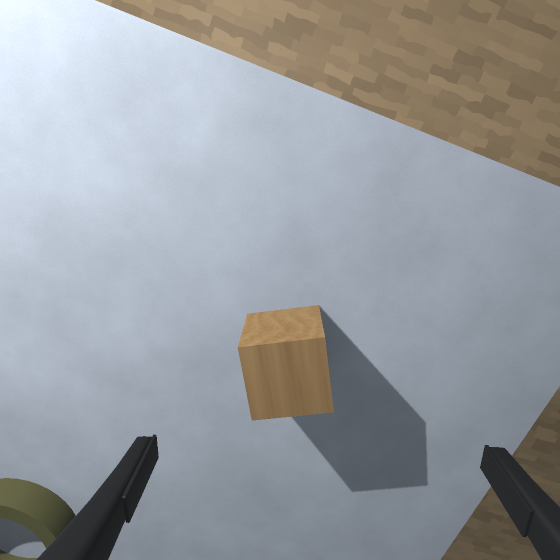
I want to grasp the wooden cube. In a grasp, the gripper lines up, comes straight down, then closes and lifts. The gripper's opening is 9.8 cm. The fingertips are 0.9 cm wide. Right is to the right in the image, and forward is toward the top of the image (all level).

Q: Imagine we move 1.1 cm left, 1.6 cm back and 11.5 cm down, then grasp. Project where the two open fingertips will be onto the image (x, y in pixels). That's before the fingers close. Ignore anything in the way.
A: [206, 332] and [368, 336]

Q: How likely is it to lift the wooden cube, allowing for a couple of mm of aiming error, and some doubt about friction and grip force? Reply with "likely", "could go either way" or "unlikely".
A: likely
